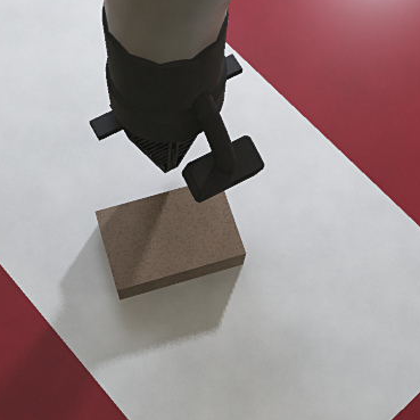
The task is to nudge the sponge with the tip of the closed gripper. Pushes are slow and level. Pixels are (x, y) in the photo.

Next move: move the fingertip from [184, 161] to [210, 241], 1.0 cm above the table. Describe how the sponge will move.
It slides, and turns clockwise by about 35° (seen from above).
